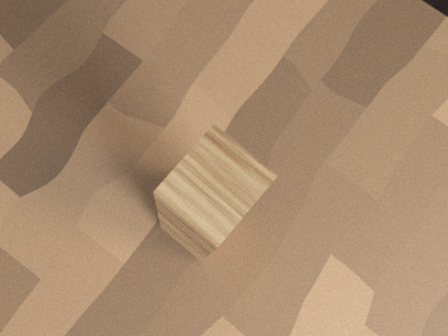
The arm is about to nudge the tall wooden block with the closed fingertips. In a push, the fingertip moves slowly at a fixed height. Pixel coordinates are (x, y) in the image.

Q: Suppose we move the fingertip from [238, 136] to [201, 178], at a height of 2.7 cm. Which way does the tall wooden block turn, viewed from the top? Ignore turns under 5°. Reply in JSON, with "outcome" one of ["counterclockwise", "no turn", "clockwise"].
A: {"outcome": "counterclockwise"}
